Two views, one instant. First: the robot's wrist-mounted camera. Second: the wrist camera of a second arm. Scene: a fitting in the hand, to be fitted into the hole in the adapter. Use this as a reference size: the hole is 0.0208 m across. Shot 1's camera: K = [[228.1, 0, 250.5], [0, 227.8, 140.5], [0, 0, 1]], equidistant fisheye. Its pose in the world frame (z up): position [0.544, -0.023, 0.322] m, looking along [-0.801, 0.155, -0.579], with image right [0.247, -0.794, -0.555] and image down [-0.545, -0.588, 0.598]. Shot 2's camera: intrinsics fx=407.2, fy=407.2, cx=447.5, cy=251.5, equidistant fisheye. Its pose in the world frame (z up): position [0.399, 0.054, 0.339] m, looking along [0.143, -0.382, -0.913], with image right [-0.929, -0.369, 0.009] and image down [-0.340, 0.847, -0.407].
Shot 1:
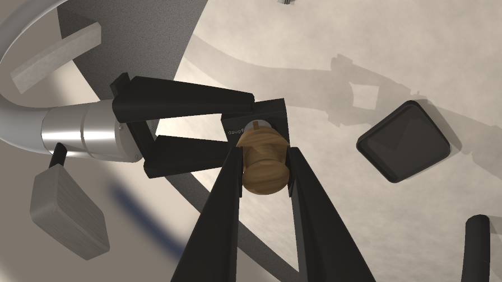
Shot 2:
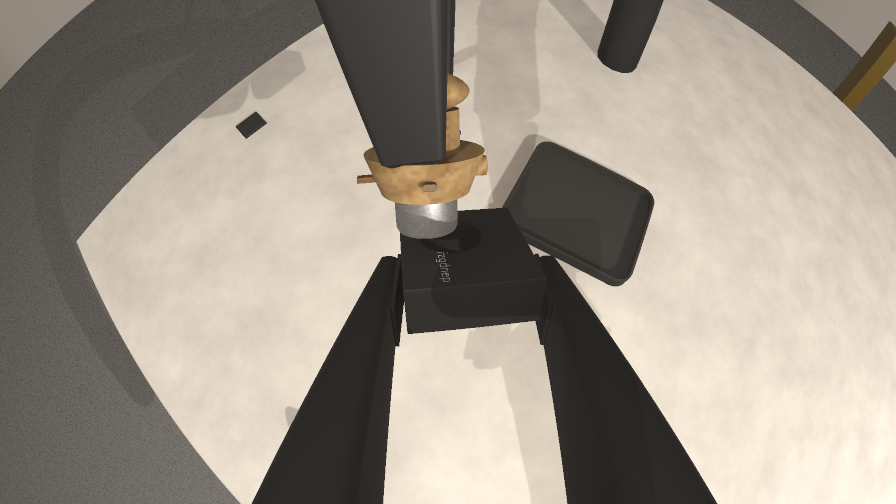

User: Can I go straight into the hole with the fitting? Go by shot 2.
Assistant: Not yet. Tilt the fitting's rear end 5 degrees toward the camera, pivoting on its tip. Shift the fitting 7.4 mm right and 3.7 mm away from the camera. Then push it straight in.
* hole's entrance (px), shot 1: (263, 132)
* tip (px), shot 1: (257, 130)
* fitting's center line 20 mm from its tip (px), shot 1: (261, 151)
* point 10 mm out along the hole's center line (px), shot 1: (264, 142)
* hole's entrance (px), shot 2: (450, 235)
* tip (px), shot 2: (427, 226)
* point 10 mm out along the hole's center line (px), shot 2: (450, 208)
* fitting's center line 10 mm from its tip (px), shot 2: (425, 196)
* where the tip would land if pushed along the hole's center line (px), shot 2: (427, 242)
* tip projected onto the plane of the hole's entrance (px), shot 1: (257, 125)
